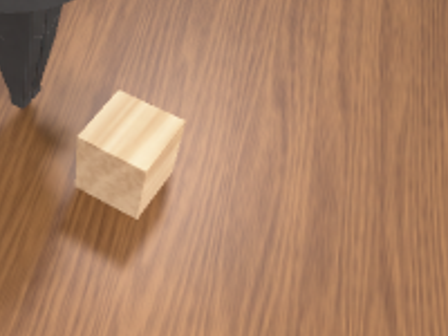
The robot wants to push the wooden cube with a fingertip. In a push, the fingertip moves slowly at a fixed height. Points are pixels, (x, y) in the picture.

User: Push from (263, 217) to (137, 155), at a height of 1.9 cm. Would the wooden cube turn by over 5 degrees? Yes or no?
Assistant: No
